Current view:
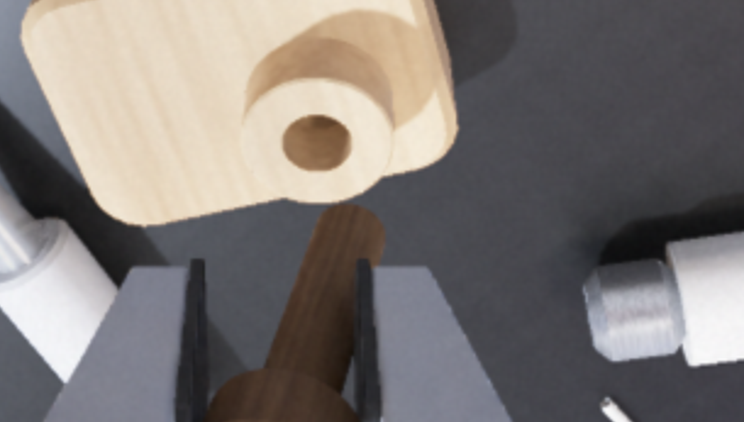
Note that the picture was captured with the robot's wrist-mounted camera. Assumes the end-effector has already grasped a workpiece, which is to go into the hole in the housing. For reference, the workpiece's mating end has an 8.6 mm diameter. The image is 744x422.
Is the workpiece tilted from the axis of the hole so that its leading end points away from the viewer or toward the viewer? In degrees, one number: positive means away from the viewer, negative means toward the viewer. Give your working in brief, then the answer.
If it were straight, the workpiece would be seen about 40° from end-on
It's seen about 37° from end-on
Its rear end leans 40 - 37 = 3° toward the viewer, so its leading end points away from the viewer
So: 3

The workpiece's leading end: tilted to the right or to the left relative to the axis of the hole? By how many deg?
Right, 11°

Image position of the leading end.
(350, 233)

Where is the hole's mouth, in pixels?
(317, 143)

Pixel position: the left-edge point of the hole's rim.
(281, 142)

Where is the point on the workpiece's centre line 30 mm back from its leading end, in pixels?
(295, 402)

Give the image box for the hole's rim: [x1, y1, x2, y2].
[281, 114, 352, 172]

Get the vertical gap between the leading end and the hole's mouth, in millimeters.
18.0 mm

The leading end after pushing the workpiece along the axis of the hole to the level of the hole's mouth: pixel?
(350, 145)
